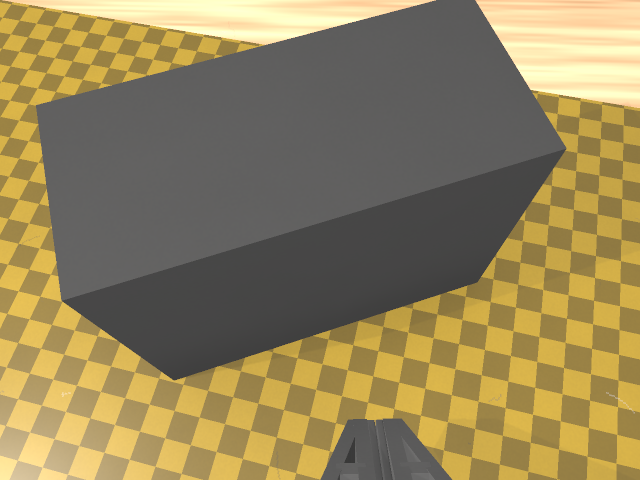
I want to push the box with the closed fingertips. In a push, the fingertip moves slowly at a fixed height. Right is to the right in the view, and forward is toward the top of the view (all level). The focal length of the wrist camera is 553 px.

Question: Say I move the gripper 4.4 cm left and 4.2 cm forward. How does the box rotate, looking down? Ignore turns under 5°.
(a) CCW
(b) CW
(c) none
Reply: b

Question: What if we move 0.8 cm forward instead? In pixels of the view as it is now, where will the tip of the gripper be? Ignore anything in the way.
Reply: [373, 401]

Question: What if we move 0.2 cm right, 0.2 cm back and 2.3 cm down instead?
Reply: [376, 452]
